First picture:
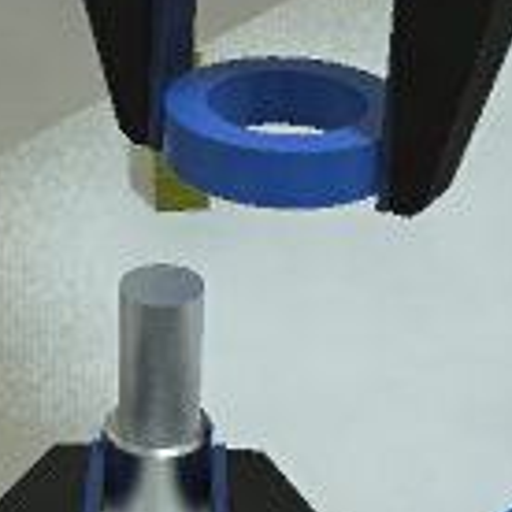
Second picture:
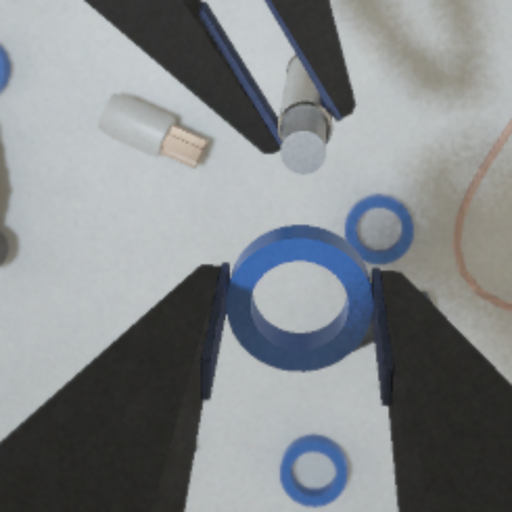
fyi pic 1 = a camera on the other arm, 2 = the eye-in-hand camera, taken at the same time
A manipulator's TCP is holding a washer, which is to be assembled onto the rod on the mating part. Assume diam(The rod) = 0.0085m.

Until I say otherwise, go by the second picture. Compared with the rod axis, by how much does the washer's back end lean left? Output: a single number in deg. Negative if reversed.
-1
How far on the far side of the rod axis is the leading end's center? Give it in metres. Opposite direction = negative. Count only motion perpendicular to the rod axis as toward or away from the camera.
+0.0259
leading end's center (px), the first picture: [284, 157]
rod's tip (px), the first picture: [162, 284]
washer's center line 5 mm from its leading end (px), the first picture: [286, 115]
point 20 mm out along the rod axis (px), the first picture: [166, 98]
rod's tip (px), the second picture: [303, 152]
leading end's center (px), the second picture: [300, 290]
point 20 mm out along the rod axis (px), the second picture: [300, 189]
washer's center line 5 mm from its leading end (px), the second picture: [299, 302]
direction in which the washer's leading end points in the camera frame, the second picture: [0.00, -0.25, 0.97]
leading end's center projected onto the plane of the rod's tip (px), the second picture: [300, 281]
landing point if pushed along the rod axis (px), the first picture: [282, 188]
